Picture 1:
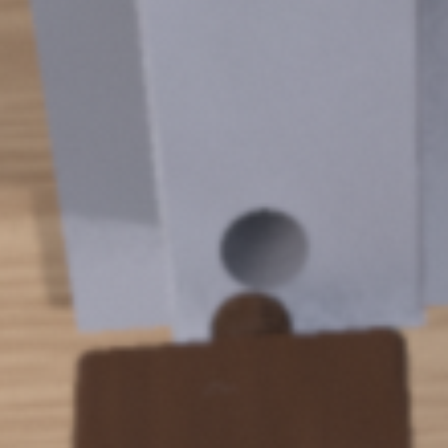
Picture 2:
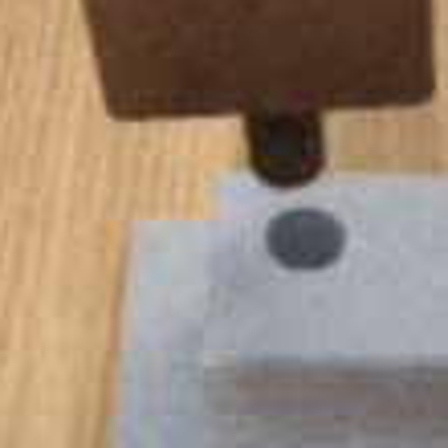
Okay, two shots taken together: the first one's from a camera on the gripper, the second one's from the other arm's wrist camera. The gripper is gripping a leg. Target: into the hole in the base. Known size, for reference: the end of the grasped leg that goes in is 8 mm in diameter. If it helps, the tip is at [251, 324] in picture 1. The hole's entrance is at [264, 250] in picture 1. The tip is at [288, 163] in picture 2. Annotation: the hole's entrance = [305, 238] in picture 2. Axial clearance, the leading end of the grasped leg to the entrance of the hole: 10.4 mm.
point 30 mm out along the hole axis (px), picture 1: [276, 423]
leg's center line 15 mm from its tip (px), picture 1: [252, 423]
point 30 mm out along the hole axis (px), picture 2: [308, 34]
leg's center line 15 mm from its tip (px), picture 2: [275, 54]
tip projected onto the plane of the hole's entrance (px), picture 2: [288, 226]
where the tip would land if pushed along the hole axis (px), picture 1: [248, 268]
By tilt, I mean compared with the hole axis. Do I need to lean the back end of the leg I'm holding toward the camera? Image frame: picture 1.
Yes.
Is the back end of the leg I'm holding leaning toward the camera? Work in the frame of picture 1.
No.
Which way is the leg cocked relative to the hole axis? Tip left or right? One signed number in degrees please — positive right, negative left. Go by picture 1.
2
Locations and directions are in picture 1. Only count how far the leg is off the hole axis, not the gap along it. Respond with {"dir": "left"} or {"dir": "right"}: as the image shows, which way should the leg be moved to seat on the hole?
{"dir": "right"}
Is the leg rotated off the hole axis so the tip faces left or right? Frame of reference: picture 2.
right
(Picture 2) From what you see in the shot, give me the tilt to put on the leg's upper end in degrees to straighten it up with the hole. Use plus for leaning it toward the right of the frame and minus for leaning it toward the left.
4°
